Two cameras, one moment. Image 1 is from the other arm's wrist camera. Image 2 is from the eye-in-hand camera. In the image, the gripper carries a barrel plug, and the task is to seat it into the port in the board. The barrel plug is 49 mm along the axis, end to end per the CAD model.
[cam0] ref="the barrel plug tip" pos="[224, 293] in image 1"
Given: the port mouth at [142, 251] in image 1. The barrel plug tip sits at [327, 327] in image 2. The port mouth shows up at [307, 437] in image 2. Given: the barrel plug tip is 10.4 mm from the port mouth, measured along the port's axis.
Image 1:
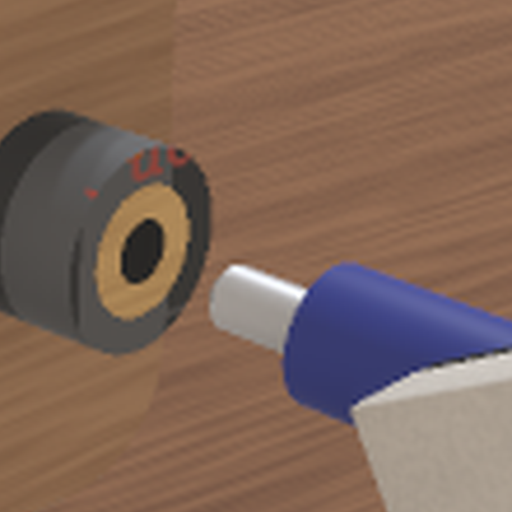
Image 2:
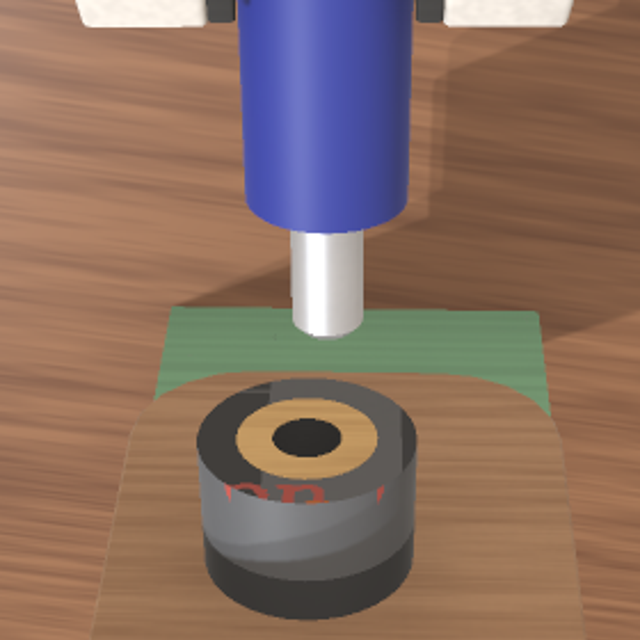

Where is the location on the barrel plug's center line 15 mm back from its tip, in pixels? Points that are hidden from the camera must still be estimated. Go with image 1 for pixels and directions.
[370, 350]
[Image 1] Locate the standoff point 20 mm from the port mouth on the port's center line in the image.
[331, 321]
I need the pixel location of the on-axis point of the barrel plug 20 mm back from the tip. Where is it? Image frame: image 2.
[325, 76]
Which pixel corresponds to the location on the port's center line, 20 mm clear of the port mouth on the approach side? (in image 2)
[303, 213]
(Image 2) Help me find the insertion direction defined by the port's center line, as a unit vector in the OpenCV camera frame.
[-0.01, 0.74, 0.68]
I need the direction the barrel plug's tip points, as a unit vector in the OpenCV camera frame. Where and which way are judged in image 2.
[-0.01, 0.74, 0.67]
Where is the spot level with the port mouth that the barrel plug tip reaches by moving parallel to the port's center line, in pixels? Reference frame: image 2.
[328, 437]
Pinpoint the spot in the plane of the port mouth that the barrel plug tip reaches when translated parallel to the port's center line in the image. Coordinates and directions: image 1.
[128, 258]
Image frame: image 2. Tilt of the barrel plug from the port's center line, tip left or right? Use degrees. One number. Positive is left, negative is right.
0
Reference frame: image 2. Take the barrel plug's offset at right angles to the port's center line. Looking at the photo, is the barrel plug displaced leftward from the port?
No
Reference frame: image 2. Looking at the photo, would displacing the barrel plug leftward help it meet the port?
Yes
